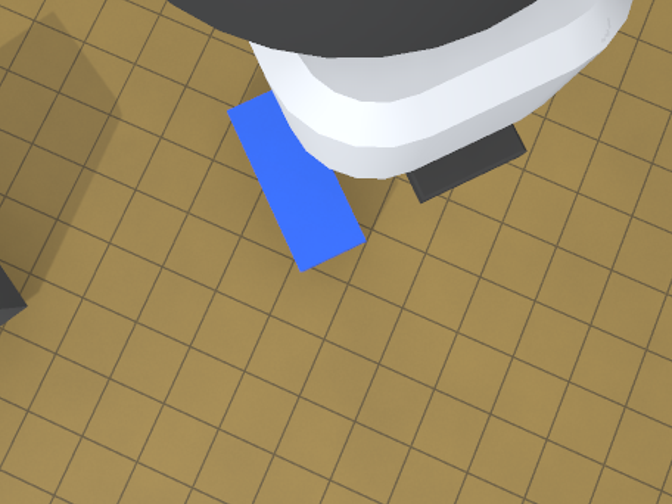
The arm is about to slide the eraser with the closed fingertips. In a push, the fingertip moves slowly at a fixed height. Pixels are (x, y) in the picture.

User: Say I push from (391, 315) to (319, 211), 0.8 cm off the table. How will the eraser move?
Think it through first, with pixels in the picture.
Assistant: In the picture, it goes mostly up.
The center of mass is at (297, 177).
The push's line passes through the center of mass.
Pushing up, through the center of mass, slides it with almost no turn.
Answer: It slides along with almost no turn.
